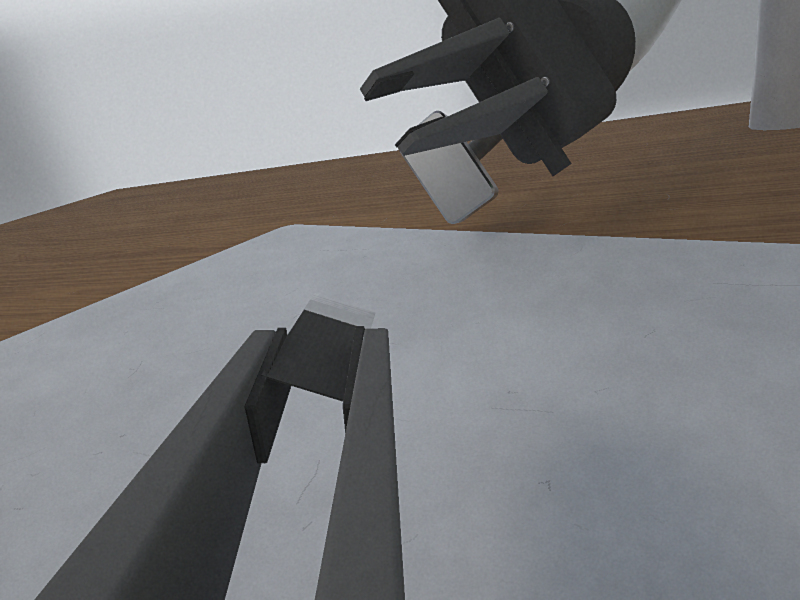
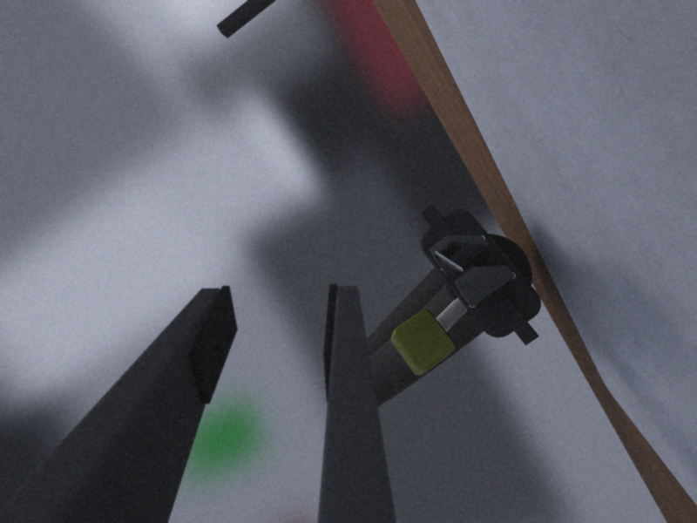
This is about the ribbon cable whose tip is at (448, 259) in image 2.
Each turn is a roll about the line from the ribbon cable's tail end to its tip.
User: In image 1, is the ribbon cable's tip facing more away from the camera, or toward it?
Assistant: away
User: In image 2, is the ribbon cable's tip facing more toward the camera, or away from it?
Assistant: toward
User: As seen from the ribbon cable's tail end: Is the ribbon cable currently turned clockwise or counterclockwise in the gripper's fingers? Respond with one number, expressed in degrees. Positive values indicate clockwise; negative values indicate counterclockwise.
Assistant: 19
